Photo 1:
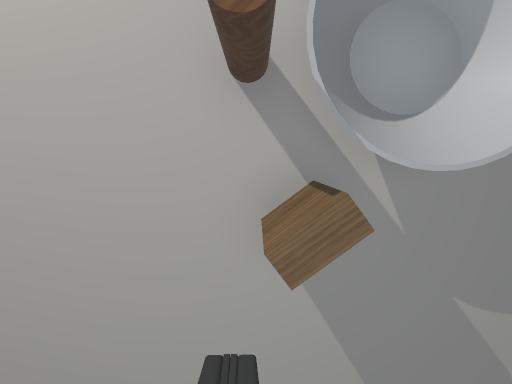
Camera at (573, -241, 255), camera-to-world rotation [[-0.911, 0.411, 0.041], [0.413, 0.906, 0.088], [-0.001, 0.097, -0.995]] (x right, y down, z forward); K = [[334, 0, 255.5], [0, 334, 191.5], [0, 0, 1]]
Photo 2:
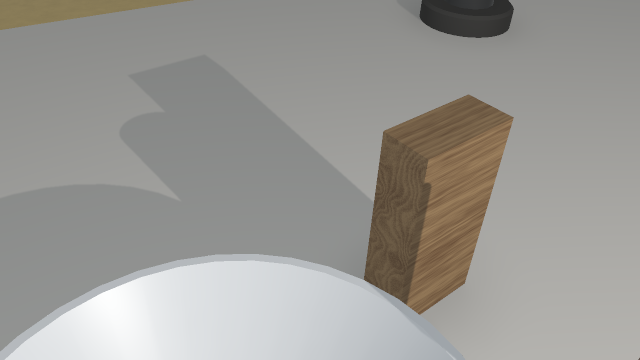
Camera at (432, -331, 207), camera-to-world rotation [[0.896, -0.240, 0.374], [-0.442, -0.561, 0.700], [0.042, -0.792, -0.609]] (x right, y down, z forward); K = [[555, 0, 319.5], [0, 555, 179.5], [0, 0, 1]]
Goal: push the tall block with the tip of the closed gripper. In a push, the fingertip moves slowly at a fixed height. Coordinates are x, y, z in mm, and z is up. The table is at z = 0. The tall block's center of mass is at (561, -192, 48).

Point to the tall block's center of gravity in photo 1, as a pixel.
(304, 223)
